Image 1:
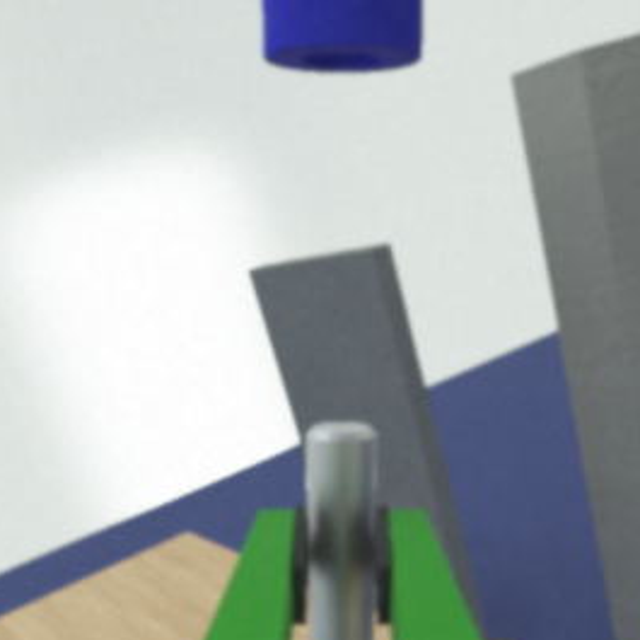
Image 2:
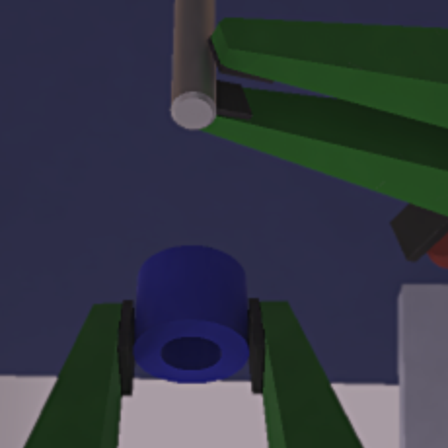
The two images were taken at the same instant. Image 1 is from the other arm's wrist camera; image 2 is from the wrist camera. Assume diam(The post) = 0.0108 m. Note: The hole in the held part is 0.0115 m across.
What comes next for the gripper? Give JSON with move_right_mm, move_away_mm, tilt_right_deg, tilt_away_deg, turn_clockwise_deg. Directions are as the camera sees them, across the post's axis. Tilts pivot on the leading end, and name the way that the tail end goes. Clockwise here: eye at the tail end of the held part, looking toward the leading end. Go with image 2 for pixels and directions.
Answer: {"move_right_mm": -0.1, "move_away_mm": 0.1, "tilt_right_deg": 0, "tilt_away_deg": 0, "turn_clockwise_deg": 0}
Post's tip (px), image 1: (341, 427)
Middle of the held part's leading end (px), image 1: (342, 60)
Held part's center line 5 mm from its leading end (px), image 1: (342, 19)
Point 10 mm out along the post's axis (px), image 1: (341, 361)
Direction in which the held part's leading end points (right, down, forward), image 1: [0.00, 0.95, 0.33]
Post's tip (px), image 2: (193, 113)
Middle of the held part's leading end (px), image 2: (192, 280)
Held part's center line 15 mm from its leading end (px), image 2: (191, 342)
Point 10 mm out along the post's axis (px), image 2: (193, 143)
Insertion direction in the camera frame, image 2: [-0.01, -0.85, 0.53]
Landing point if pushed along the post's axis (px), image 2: (194, 113)
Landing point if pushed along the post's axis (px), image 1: (342, 427)
